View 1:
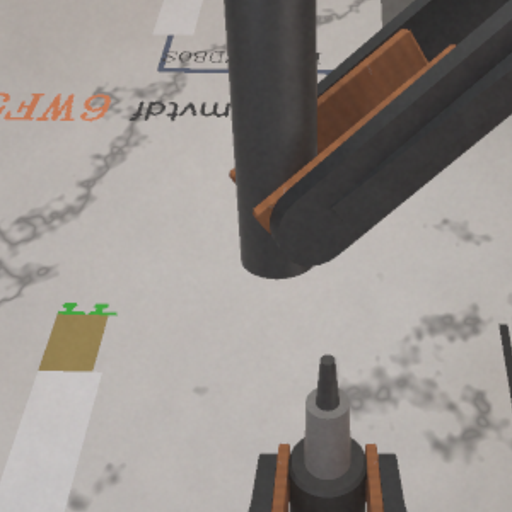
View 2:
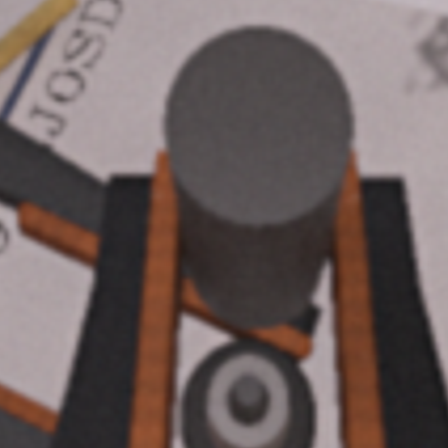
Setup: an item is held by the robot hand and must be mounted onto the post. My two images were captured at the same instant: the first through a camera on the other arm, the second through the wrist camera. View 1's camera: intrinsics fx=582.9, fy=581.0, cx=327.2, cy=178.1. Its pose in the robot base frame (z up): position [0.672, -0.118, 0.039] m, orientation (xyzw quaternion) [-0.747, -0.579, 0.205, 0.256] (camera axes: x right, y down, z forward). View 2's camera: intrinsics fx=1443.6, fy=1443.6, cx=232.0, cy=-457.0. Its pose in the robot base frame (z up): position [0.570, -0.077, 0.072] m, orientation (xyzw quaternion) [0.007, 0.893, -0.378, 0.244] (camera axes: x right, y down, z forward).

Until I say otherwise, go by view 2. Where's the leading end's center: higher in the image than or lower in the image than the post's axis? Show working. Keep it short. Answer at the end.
Leading end at [255, 252], post at [248, 389]
Gap along the axis ≈ 20.2 mm
Pushed straight on, it lands at [254, 296]
Its miss has a component of 92.1 px up in the image
Scale that way ≈ 12.74 px/mm
Offset = 92.1 / 12.74 = 7.2 mm
Answer: Higher

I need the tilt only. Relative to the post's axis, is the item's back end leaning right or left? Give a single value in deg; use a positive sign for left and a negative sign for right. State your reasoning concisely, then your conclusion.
Leading end at [255, 252]
30 mm back along its center line: [258, 158]
If it were straight, that would be at [258, 157]
The difference has a component of 0.3 px left
At about 16.02 px/mm, that's 0.3 / 16.02 = 0.0 mm
Its back end leans asin(0.0 / 30) = 0° that way
Answer: 0
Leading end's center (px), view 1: [279, 259]
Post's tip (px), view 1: [327, 359]
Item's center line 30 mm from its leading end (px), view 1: [272, 51]
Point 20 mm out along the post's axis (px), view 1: [327, 252]
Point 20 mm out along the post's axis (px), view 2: [248, 357]
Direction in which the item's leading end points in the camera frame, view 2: [0.01, 0.59, 0.81]
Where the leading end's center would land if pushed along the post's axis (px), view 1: [283, 369]
